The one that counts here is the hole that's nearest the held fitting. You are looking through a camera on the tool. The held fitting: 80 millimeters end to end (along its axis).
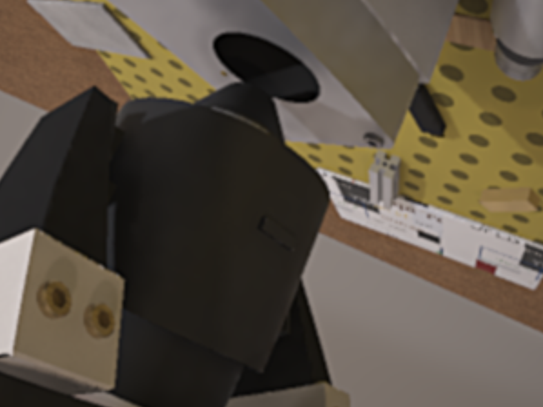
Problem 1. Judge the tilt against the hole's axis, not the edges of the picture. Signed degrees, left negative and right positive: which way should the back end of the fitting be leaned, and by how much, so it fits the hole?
-4°
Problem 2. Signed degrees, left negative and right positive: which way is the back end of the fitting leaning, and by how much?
+4°
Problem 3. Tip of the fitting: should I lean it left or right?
Right.
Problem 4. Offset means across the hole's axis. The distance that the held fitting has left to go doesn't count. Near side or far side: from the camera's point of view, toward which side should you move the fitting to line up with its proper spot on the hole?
Near side
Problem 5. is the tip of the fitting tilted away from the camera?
yes
